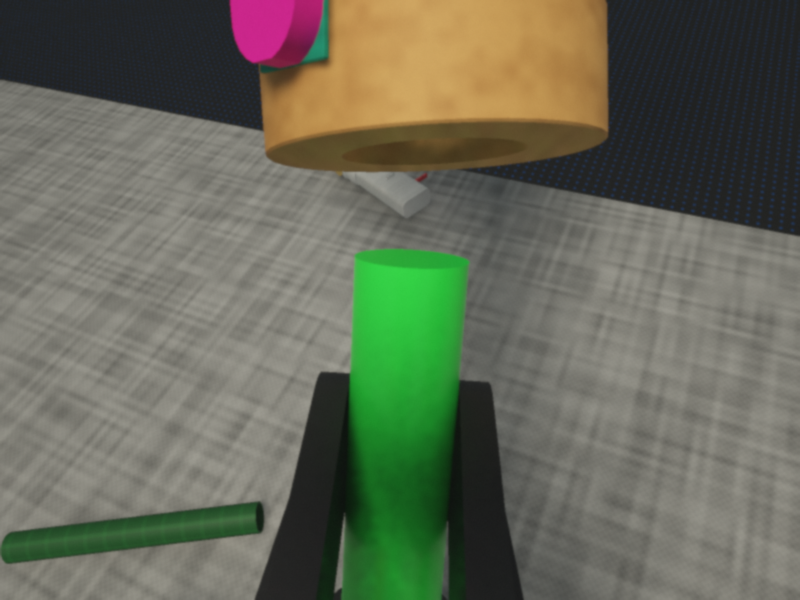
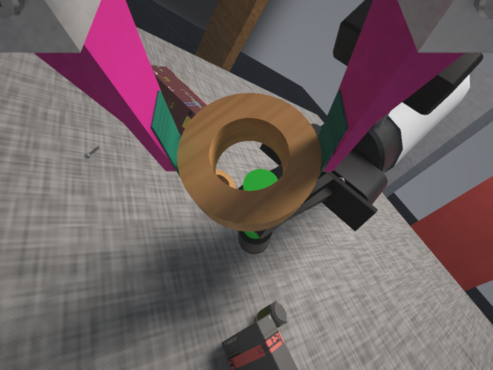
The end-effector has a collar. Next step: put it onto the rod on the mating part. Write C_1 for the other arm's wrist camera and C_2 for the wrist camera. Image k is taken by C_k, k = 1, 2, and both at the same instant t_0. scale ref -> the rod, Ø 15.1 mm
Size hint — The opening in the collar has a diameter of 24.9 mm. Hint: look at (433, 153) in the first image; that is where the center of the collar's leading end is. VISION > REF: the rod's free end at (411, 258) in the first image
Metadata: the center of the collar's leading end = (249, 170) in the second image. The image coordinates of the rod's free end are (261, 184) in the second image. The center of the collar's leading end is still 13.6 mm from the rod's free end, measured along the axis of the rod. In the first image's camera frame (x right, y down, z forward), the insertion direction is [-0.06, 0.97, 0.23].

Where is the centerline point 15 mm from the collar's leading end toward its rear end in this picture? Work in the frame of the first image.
(429, 37)
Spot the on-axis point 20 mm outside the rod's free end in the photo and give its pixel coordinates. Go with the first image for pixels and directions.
(421, 99)
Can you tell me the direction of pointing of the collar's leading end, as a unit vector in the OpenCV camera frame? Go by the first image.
[0.05, 0.99, 0.11]
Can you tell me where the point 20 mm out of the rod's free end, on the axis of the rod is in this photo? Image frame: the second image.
(264, 156)
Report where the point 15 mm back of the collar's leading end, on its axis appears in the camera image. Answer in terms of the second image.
(249, 152)
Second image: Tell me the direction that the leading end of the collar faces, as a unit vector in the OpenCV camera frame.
[0.00, 0.31, 0.95]
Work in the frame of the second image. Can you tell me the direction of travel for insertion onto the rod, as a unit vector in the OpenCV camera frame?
[-0.02, 0.46, 0.89]
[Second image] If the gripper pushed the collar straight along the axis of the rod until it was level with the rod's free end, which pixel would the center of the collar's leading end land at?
(248, 188)
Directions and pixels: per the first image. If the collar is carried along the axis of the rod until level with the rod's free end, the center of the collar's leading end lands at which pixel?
(427, 253)
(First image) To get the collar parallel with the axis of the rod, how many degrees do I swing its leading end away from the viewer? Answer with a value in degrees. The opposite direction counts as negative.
7.1
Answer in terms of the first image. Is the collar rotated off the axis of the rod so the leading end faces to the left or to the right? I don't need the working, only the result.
Right
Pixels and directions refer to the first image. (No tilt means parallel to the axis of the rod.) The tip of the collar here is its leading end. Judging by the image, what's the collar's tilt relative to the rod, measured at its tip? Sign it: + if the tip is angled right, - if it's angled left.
6.1°
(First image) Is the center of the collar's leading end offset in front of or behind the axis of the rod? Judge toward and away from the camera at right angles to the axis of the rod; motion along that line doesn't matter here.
Behind
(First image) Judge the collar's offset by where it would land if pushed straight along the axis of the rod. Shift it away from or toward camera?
Toward
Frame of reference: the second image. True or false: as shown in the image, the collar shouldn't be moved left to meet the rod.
True
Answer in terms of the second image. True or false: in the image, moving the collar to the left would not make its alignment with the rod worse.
False
